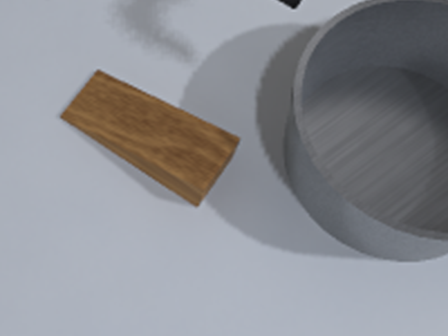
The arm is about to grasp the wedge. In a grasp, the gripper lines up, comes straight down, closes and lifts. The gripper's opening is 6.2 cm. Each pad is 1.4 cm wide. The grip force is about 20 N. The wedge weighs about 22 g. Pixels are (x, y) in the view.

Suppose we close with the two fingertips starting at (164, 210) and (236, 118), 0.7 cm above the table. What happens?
It's held firmly, and lifts cleanly.
